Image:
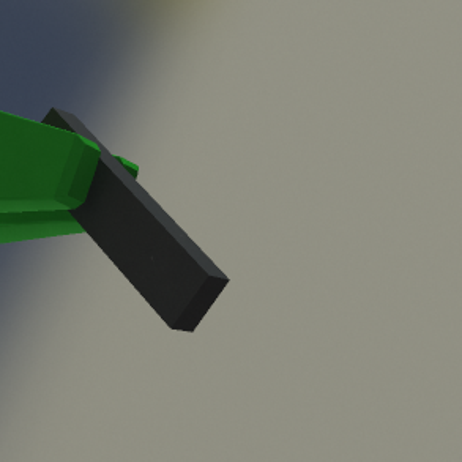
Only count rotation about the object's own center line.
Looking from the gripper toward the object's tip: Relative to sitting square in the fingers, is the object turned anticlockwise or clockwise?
Clockwise
